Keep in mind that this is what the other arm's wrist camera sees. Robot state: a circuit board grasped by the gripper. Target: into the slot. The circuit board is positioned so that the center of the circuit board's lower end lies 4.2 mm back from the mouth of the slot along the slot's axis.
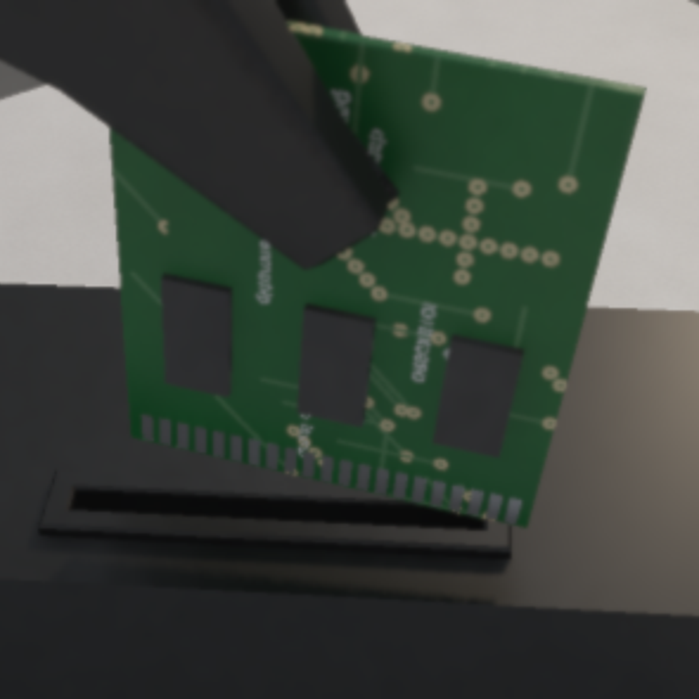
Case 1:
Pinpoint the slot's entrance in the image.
(276, 507)

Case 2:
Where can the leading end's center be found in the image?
(326, 478)

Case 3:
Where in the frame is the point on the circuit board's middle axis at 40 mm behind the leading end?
(357, 139)

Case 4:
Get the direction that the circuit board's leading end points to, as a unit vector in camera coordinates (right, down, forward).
[-0.06, 0.65, 0.76]

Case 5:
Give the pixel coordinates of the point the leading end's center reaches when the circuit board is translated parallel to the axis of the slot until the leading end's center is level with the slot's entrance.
(326, 505)

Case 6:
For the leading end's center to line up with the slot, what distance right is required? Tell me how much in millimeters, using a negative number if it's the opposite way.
-6

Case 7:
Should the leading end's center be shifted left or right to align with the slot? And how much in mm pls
Left, 6 mm

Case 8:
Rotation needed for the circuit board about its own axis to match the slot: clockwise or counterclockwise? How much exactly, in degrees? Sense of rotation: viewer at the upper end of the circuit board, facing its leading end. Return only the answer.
Counterclockwise, 11°

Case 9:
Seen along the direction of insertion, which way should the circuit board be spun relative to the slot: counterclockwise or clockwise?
It should be spun counterclockwise.

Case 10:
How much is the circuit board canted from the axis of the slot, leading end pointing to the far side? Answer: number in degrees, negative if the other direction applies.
1

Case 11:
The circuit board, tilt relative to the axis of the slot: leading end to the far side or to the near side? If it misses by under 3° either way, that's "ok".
ok
